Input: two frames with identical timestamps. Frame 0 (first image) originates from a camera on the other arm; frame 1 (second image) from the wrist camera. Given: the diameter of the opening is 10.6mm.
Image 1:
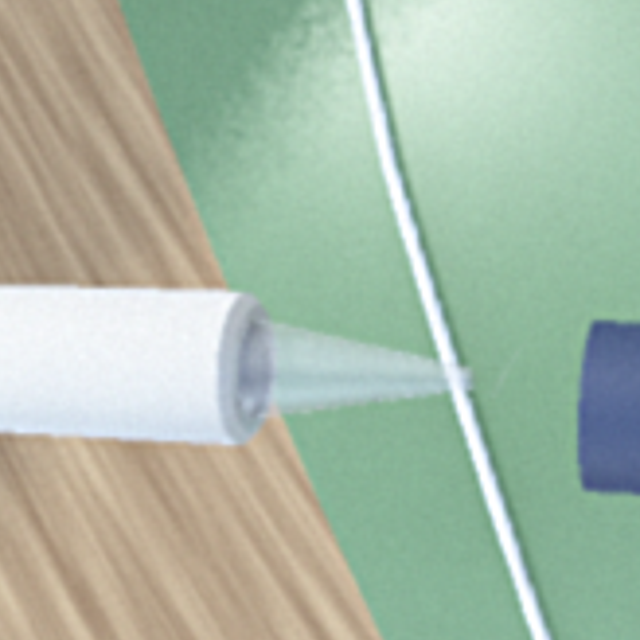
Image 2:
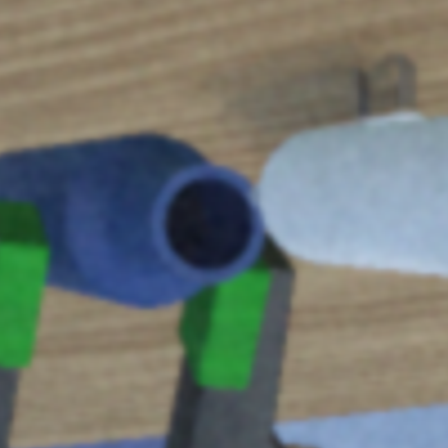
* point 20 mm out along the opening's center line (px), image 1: (347, 393)
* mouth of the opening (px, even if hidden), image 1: (591, 405)
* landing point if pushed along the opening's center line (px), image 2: (227, 195)
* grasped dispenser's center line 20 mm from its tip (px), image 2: (322, 195)
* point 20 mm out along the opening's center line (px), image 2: (266, 227)
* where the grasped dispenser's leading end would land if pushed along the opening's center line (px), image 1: (598, 385)
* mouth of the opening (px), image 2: (209, 224)
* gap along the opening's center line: 10.4 mm
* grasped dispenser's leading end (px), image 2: (256, 195)
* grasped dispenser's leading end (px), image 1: (472, 378)
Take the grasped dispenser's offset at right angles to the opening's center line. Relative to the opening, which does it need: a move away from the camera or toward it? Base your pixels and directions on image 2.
toward
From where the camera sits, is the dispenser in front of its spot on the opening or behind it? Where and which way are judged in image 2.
behind
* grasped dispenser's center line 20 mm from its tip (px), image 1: (244, 368)
